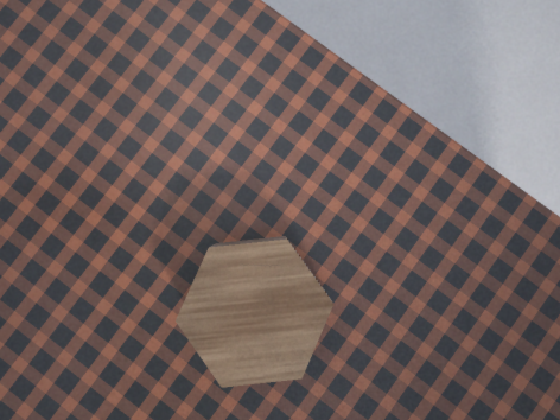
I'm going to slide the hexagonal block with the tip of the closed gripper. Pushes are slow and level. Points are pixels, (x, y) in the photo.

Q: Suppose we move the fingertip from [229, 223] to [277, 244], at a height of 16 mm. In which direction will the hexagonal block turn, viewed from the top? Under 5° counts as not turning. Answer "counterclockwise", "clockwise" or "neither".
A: clockwise
